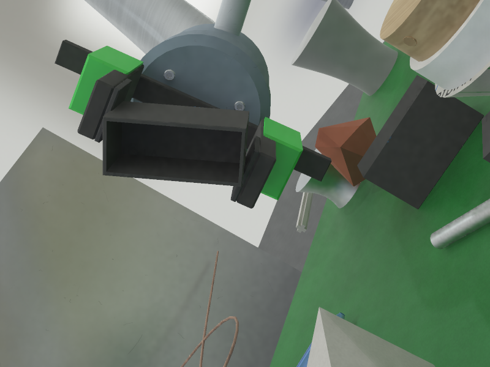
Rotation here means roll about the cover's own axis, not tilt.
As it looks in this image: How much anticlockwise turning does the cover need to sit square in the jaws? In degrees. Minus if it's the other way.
-20
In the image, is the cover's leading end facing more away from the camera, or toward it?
Toward
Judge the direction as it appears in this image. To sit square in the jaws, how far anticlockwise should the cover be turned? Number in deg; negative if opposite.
-20
